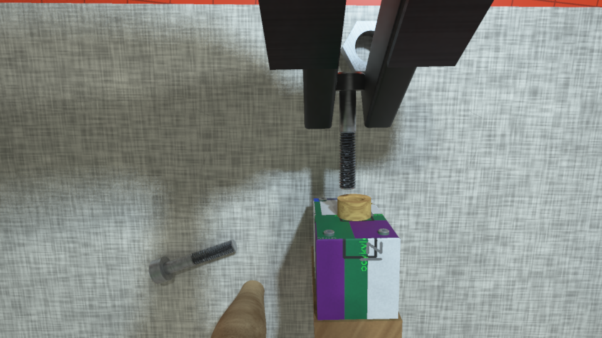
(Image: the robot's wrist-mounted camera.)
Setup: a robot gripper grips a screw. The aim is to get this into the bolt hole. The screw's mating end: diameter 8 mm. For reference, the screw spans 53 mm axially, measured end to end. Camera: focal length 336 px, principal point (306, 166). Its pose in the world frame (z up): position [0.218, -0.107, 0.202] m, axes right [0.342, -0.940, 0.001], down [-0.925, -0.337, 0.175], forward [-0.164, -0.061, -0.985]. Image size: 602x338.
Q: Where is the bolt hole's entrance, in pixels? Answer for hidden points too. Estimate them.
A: (354, 198)

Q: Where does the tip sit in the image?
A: (347, 187)

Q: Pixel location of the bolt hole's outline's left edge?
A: (344, 197)

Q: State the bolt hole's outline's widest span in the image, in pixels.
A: 19 px

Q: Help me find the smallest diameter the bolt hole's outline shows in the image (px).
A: 5 px

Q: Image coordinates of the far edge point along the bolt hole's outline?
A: (354, 195)

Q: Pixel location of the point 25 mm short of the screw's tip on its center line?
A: (347, 135)

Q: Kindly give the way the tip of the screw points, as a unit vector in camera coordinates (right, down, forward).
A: [0.02, 0.98, 0.17]

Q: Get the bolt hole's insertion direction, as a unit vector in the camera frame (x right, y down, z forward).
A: [0.02, 0.98, 0.17]

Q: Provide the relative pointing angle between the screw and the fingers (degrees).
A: 56 deg

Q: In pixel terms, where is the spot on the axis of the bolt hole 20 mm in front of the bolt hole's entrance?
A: (354, 157)

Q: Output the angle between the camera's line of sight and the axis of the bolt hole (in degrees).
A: 74 deg

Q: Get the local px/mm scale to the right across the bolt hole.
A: 2.1

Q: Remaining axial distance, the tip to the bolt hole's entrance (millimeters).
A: 5.2 mm

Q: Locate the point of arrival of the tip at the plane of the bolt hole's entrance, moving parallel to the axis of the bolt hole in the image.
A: (347, 198)

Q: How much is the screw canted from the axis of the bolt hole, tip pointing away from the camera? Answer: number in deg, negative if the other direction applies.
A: 0

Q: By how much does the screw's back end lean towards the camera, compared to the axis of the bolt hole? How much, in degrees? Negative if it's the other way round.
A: 0

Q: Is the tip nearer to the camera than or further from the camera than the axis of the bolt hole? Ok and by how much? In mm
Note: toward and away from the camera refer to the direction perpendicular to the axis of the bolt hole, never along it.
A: Nearer, 0.5 mm

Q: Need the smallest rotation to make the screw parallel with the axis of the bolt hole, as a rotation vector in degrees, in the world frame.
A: [0, 0, 0]

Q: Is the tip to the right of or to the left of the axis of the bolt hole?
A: Left

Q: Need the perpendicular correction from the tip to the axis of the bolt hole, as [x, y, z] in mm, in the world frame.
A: [1.2, -3.0, 0.0]
